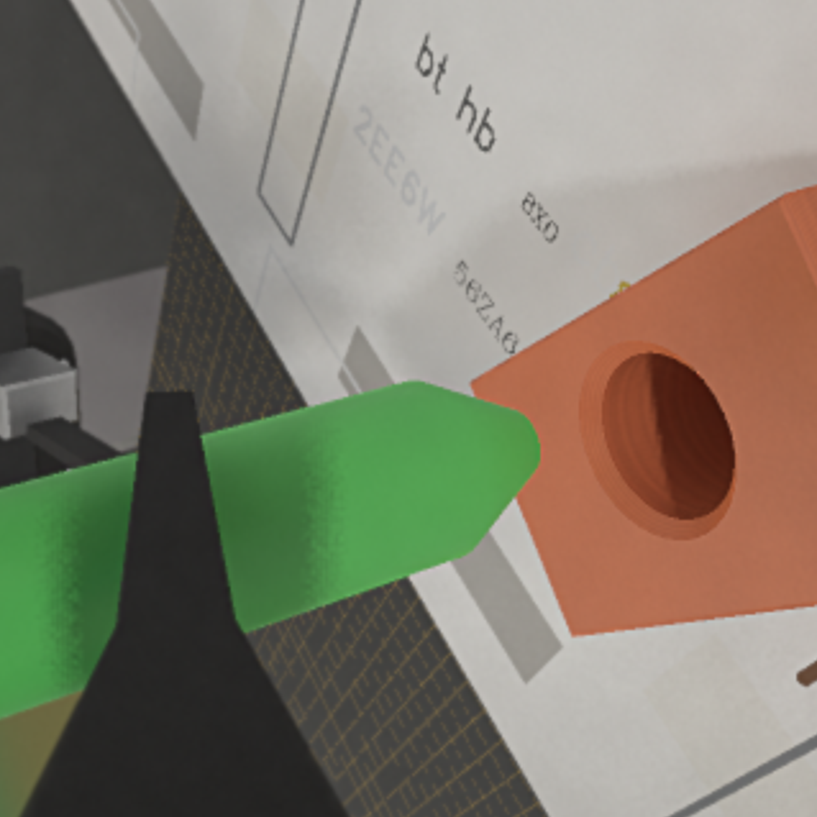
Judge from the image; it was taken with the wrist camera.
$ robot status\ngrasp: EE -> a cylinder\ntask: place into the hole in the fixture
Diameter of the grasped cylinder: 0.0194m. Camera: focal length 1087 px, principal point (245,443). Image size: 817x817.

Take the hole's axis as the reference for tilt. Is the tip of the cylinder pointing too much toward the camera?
No

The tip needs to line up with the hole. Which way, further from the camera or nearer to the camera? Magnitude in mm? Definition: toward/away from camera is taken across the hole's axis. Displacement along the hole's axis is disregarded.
further, 6.2 mm

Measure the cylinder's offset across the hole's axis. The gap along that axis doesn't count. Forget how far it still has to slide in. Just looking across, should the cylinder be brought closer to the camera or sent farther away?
farther away

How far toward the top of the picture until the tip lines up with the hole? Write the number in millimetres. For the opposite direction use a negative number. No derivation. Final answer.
-5.1

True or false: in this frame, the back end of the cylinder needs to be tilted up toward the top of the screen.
False

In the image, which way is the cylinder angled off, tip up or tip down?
Tip down
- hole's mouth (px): (651,441)
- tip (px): (516,443)
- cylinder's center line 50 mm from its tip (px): (86,575)
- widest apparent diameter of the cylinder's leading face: 70 px
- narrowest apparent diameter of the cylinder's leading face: 42 px
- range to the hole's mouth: 14.1 cm
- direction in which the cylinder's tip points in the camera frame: [0.89, -0.24, 0.39]
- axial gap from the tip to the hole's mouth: 22.3 mm
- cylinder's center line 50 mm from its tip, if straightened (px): (87,593)
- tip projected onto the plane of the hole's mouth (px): (669,389)
